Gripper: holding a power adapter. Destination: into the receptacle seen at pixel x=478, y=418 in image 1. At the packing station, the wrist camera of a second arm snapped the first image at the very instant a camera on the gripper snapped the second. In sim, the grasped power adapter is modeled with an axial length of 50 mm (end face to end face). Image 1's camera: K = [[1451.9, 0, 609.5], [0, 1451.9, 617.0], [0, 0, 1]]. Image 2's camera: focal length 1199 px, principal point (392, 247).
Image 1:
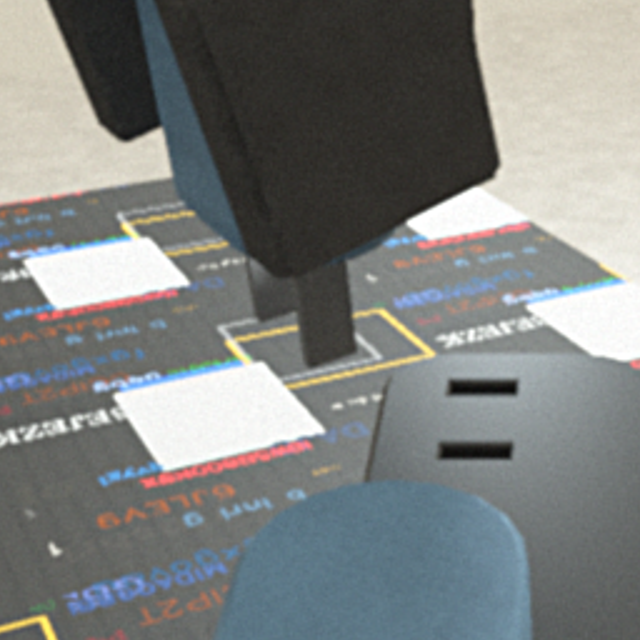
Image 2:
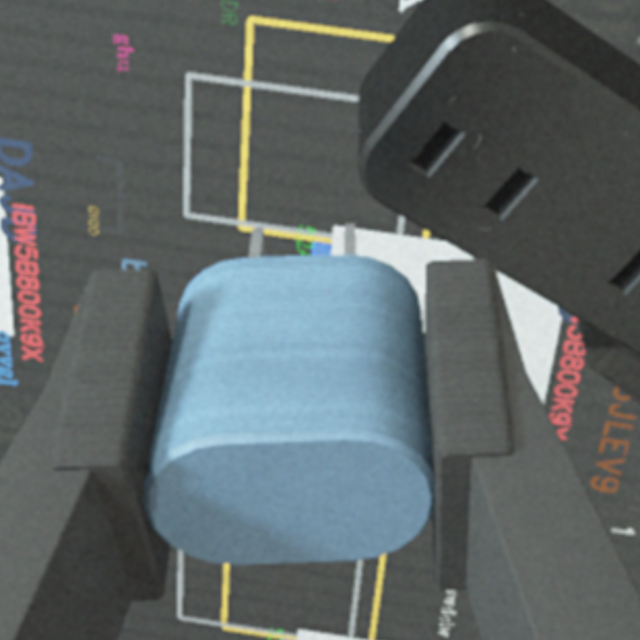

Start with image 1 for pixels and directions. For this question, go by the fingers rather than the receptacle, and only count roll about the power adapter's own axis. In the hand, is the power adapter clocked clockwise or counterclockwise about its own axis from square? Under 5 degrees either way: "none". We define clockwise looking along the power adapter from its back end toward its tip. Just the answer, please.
none
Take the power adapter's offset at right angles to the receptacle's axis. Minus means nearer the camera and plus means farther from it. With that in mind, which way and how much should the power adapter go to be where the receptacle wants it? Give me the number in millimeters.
-17.0 mm
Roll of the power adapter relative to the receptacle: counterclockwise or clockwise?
Counterclockwise
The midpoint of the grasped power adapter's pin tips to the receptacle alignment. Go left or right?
Right
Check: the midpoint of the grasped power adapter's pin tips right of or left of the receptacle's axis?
Left
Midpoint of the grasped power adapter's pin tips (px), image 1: (305, 337)
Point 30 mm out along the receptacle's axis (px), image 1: (460, 167)
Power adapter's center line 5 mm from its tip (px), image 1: (300, 299)
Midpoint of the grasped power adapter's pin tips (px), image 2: (305, 243)
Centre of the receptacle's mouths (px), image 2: (473, 172)
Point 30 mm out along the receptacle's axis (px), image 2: (493, 303)
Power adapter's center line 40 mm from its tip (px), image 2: (294, 439)
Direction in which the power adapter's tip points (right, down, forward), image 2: [-0.03, -0.55, 0.83]
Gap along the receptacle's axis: 2.5 mm
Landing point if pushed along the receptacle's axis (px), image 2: (306, 233)
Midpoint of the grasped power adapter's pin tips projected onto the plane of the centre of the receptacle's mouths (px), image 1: (308, 355)
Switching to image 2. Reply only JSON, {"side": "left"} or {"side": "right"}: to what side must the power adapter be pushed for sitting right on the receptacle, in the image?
{"side": "right"}
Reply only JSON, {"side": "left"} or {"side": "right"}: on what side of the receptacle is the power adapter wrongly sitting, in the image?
{"side": "left"}
